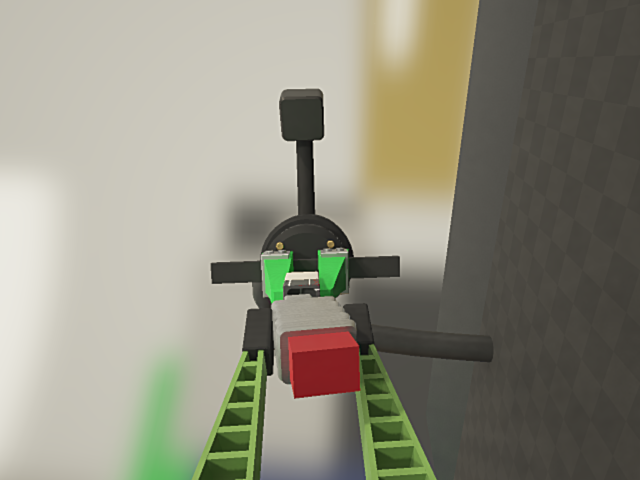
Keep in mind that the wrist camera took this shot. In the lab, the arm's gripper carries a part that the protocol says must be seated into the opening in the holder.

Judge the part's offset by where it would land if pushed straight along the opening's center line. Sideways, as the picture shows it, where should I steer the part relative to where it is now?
Further right

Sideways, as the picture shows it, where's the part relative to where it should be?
Too far left

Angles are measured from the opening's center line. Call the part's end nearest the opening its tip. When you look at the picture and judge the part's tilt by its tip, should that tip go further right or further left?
The tip should go further right.

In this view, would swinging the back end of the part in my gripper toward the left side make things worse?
No
